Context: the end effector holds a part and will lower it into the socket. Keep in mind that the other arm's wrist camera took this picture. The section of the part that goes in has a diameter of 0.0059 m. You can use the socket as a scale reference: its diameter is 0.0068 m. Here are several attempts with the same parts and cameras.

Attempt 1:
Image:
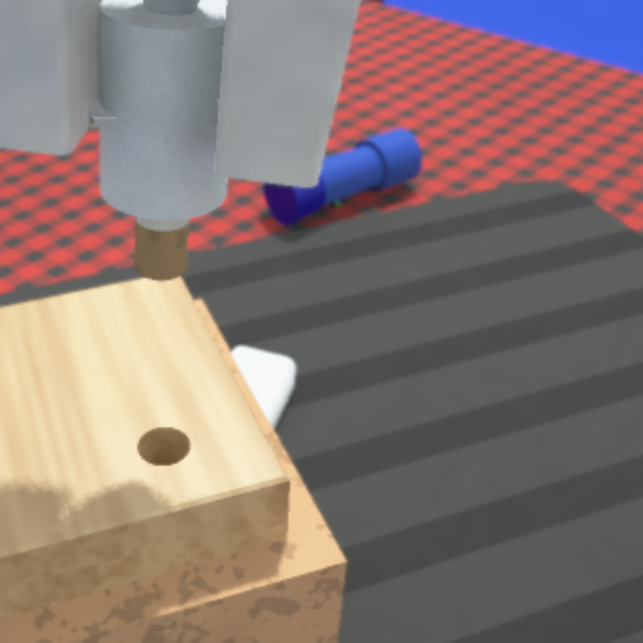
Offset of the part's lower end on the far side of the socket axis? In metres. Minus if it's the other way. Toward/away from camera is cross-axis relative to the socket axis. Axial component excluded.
0.0042

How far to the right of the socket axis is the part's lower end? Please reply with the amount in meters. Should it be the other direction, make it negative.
0.0009

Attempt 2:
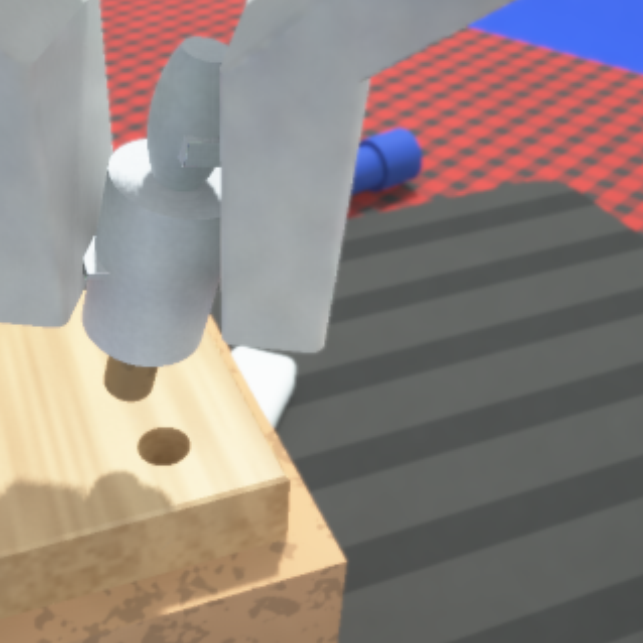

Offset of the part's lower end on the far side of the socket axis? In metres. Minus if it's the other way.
-0.0005

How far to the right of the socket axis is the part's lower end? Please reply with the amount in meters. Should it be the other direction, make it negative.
-0.0038

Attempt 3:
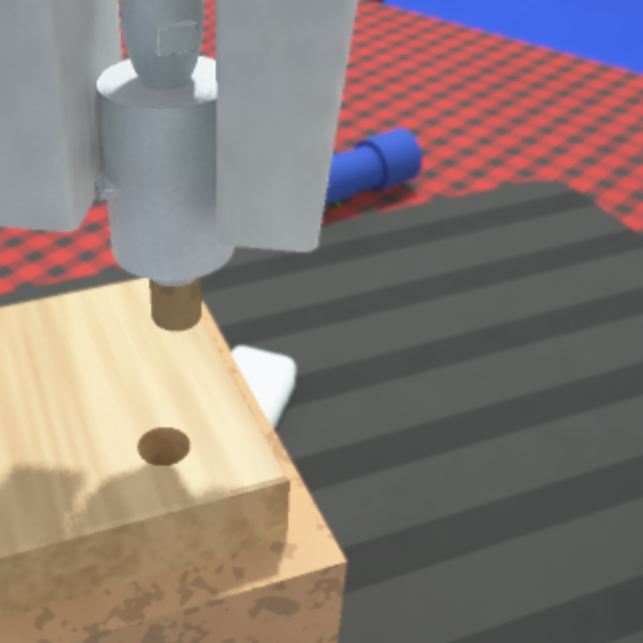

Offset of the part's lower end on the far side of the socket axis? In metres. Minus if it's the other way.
0.0036

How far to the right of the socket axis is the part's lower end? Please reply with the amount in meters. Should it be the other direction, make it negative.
0.0024

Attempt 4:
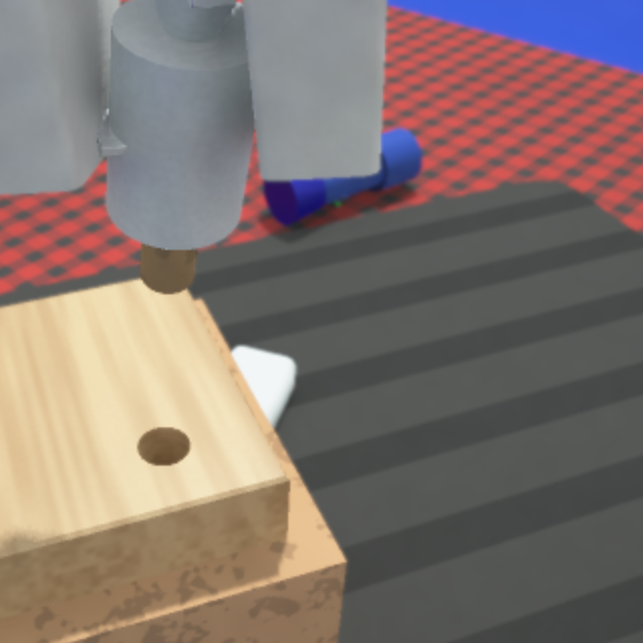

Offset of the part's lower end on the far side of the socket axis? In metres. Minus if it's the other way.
-0.0006

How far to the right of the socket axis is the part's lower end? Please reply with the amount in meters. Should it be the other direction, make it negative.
0.0015

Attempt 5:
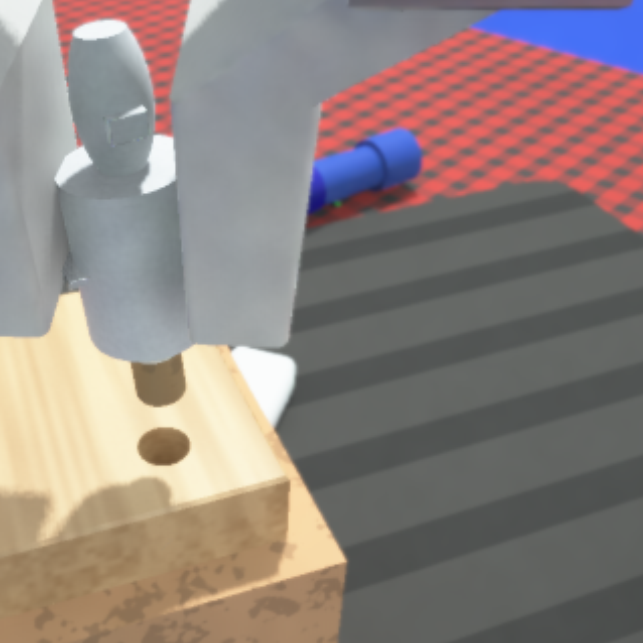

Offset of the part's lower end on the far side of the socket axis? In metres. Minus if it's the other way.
-0.0020

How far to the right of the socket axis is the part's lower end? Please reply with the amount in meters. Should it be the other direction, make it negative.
0.0001

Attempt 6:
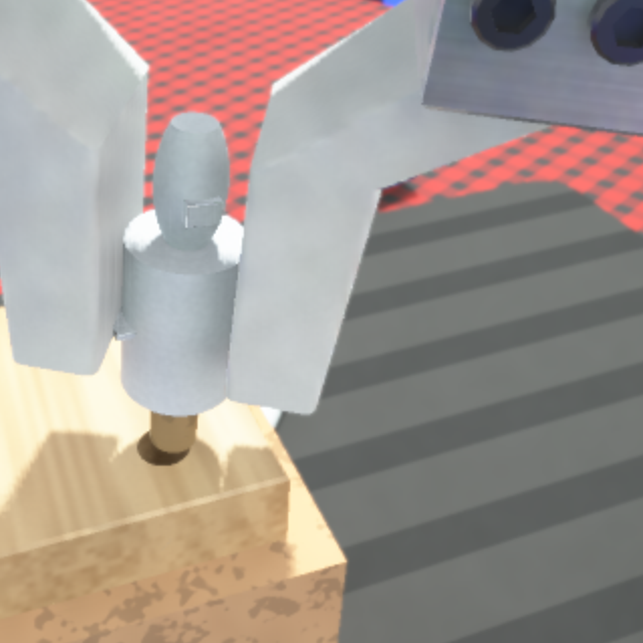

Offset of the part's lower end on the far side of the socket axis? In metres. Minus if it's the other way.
0.0009

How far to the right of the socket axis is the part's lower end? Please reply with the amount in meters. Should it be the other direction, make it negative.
0.0012

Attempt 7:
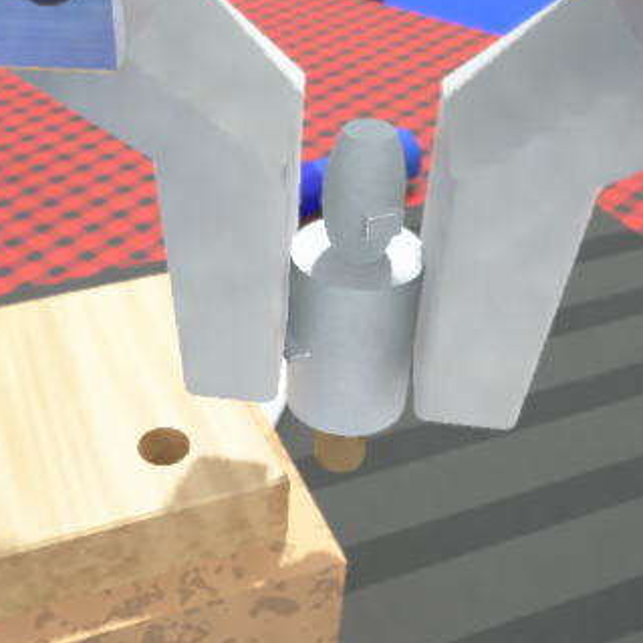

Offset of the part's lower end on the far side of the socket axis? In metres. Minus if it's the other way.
-0.0022

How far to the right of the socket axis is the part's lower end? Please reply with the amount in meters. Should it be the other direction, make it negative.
0.0215

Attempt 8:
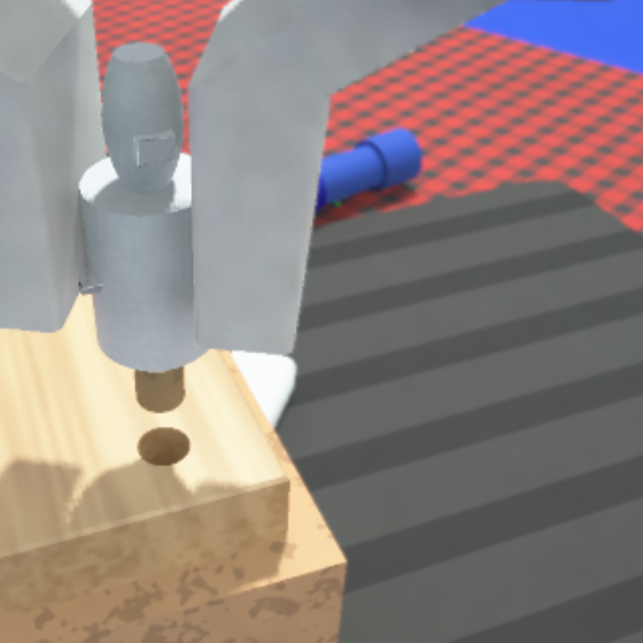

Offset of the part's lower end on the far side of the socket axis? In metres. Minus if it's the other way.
0.0000

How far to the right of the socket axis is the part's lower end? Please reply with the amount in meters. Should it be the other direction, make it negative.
0.0000
